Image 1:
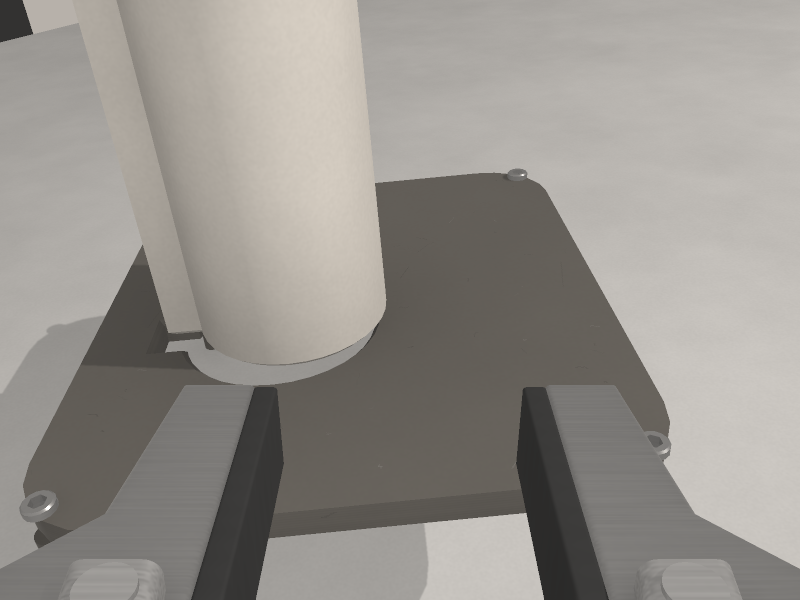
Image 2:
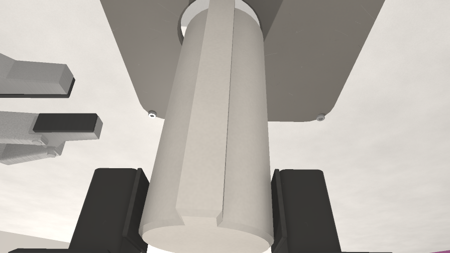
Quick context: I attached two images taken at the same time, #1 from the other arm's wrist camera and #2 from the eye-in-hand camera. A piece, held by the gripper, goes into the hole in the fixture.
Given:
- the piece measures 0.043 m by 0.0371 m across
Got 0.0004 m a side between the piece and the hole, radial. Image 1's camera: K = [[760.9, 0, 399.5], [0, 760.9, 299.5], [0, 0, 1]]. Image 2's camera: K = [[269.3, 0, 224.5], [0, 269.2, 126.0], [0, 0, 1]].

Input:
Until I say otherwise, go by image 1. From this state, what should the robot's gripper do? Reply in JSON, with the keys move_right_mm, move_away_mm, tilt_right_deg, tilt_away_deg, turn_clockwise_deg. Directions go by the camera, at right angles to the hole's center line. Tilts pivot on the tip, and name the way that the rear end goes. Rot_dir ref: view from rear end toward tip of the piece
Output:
{"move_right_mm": -3.2, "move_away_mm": -1.4, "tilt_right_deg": 0, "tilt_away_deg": 1, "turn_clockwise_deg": 0}
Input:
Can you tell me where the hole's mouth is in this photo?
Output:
[281, 324]
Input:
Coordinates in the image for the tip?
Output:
[295, 312]
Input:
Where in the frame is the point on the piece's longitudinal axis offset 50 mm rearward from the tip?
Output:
[251, 63]
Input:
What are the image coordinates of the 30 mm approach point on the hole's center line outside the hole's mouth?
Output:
[254, 185]
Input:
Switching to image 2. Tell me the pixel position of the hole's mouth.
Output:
[219, 35]
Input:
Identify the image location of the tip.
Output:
[224, 41]
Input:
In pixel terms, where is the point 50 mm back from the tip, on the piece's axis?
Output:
[216, 126]
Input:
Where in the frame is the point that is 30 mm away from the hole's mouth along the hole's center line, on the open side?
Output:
[216, 79]
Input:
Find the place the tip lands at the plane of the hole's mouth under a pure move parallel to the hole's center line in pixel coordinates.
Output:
[224, 40]
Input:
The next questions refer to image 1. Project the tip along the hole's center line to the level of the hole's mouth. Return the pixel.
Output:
[296, 317]
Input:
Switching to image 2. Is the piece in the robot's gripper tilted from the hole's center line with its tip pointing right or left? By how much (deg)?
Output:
right, 1°
